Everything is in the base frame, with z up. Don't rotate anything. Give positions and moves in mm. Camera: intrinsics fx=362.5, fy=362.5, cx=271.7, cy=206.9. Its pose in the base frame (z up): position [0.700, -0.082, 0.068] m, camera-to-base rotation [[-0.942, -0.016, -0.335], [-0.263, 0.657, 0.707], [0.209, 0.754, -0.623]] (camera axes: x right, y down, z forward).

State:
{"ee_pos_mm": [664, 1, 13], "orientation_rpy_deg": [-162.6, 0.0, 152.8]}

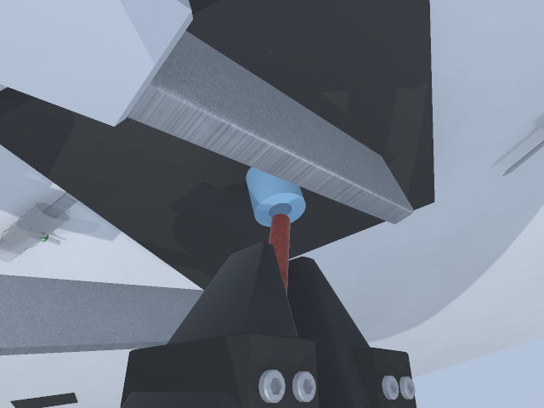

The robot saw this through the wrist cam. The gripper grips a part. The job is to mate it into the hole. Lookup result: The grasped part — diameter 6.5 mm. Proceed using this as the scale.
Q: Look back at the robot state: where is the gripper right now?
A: [664, 1, 13]
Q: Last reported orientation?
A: [-162.6, 0.0, 152.8]
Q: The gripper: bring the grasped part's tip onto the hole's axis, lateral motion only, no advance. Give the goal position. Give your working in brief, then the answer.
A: Now at [664, 1, 13]
Move by [1, -4, 0]
x: 664 + 1 = 665
y: 1 - 4 = -3
z: 13 + 0 = 13
Final answer: [665, -3, 13]
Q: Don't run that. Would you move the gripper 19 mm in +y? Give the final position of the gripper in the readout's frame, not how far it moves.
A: [664, 20, 13]
